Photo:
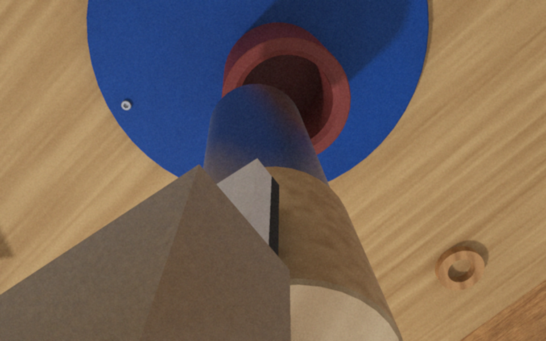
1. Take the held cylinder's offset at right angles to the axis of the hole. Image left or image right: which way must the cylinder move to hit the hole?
Image right
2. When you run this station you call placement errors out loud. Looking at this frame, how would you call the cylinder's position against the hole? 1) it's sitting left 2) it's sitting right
1
